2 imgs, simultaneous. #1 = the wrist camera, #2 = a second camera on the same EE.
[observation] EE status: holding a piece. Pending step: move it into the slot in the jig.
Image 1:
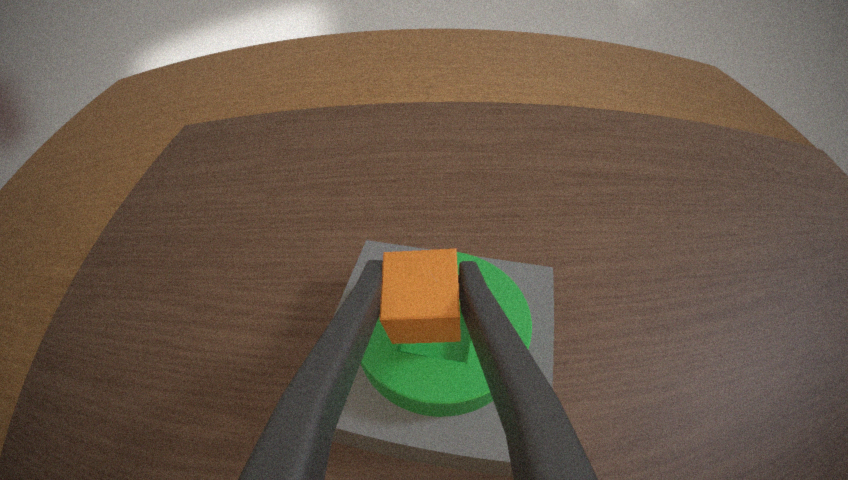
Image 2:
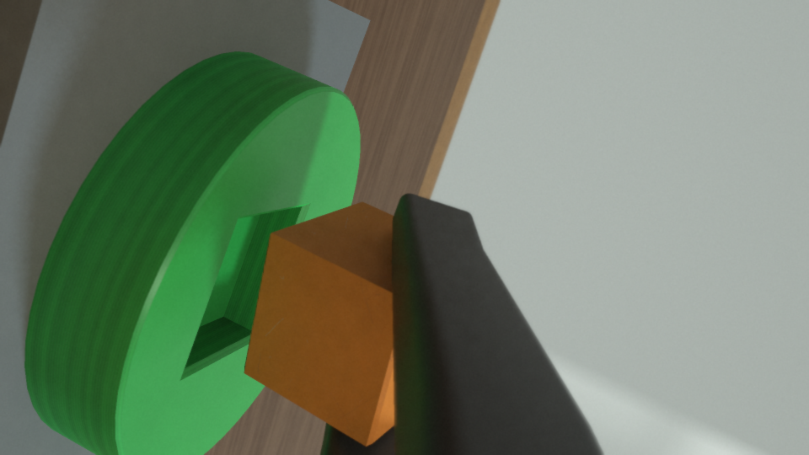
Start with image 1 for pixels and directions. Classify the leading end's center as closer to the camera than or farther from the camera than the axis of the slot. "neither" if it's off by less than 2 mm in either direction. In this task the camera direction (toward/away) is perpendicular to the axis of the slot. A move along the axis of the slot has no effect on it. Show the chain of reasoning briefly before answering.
Image 1: leading end at [426, 312], slot at [436, 326]
Image 2: leading end at [303, 282], slot at [250, 284]
Let g be the gap along the axis, d the offset away from image 1's camera, and s the offset to the right in image 1
s ≈ -5.0 mm
In image 1 it looks 6.2 mm out along the axis: 0.52 g + 0.85 d + 0.02 s = 6.2
In image 2 it looks 8.8 mm out along the axis: 0.94 g + 0.29 d + 0.18 s = 8.8
Solving: g = 9.9 mm, d = 1.4 mm
So: neither

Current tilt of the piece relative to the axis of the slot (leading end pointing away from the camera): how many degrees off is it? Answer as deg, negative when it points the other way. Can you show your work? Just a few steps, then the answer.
Leading end at [426, 312]
20 mm back along its center line: [421, 292]
If it were straight, that would be at [425, 285]
The difference has a component of 7.2 px closer to the camera
At about 1.98 px/mm, that's 7.2 / 1.98 = 3.6 mm
Its back end leans asin(3.6 / 20) = 10° that way, so its leading end points farther from the camera
So: 10

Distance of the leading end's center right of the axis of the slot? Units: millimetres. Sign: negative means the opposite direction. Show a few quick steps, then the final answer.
Leading end at [426, 312], slot at [436, 326]
Gap along the axis ≈ 9.9 mm
Pushed straight in, it lands at [426, 323]
Its miss has a component of 10.8 px left
Scale that way ≈ 2.14 px/mm
Offset = 10.8 / 2.14 = 5.0 mm
So: -5.0

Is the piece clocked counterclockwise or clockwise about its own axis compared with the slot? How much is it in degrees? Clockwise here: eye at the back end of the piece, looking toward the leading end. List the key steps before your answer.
Across its leading end, its midline runs from [395, 313] to [457, 310]
Matched to the slot, that would run from [395, 307] to [456, 316]
So it's rolled about 12° counterclockwise
So: 12° counterclockwise

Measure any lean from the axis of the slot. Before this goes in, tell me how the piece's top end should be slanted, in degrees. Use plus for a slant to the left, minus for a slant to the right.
-5°

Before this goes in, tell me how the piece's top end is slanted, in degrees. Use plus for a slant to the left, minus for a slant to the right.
+5°
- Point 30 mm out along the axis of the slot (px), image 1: [438, 287]
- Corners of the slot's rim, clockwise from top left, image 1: [412, 295], [474, 305], [464, 361], [396, 349]
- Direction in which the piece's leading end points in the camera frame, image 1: [0.09, 0.56, 0.82]
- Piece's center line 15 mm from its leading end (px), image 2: [365, 314]
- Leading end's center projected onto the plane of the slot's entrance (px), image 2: [260, 261]

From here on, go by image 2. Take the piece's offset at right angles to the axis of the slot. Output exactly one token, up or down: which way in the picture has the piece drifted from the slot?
up
